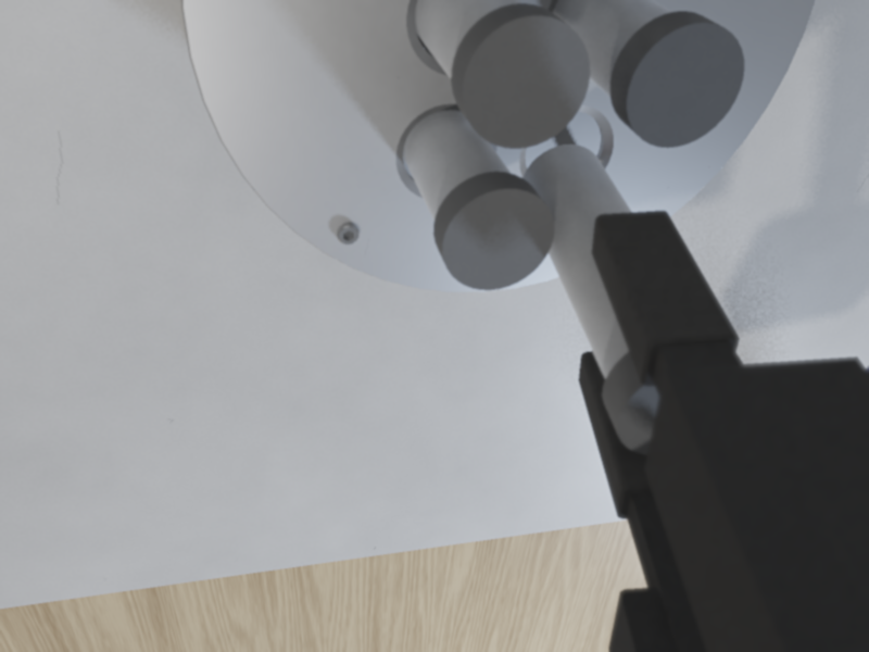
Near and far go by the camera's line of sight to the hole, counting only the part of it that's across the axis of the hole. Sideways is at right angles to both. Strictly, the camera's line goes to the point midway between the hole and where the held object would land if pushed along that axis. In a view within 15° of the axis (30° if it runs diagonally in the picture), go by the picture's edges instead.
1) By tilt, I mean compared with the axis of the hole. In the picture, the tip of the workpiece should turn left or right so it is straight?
left

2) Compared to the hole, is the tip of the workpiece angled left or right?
Right.

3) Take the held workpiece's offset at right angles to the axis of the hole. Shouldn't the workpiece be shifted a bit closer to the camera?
No

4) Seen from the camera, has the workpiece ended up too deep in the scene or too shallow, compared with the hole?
Too shallow

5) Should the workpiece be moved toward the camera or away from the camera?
away from the camera

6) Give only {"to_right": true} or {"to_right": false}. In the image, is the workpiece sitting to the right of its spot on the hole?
{"to_right": false}

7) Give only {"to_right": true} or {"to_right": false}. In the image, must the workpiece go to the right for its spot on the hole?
{"to_right": true}
